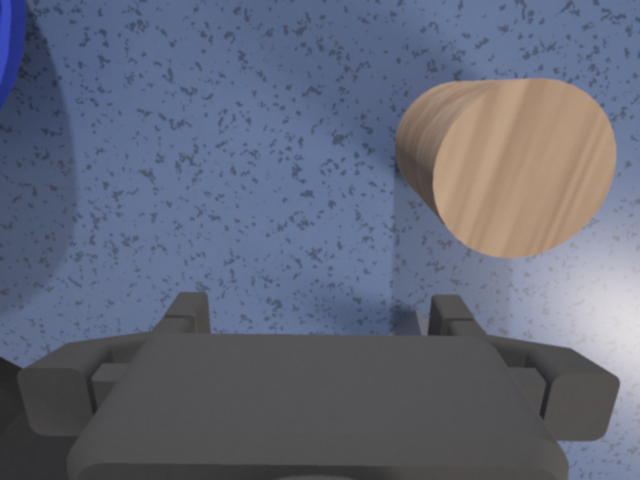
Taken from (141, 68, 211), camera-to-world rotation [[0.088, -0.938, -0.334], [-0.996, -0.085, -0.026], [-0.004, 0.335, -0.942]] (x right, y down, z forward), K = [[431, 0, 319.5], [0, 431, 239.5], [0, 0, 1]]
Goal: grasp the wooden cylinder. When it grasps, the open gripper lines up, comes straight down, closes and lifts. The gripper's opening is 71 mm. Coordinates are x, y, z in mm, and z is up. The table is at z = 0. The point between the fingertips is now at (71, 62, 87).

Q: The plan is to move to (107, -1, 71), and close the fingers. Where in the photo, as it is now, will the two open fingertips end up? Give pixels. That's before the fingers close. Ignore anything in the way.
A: (409, 212) and (621, 214)

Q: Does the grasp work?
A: Yes.
